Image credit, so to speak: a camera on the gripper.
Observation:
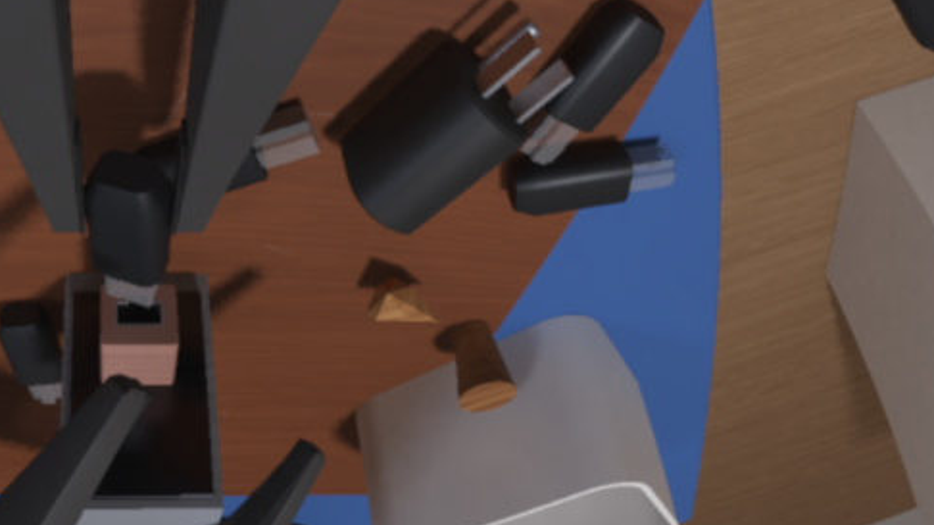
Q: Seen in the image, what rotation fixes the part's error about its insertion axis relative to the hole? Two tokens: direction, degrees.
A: anticlockwise 21.3

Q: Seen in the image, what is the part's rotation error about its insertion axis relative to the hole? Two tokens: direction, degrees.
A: clockwise 21.3

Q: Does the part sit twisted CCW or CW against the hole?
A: It sits twisted 21.3° CW.

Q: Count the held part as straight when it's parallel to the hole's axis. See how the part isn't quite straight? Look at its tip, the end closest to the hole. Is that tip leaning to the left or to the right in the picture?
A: Right

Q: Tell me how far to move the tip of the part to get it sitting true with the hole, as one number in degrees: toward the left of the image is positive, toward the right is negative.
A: 2.3°

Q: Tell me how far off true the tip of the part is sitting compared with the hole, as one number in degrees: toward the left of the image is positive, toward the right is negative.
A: -2.3°

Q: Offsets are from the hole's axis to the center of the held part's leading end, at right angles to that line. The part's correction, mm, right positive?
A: 1.9 mm

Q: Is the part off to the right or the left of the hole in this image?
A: The left

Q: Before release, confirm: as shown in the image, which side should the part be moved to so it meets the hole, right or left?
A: Right

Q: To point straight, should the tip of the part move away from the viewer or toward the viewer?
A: toward

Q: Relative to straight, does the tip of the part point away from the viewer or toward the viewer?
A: away

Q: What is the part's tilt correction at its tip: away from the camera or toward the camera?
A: The tip needs 7.6° toward the camera.
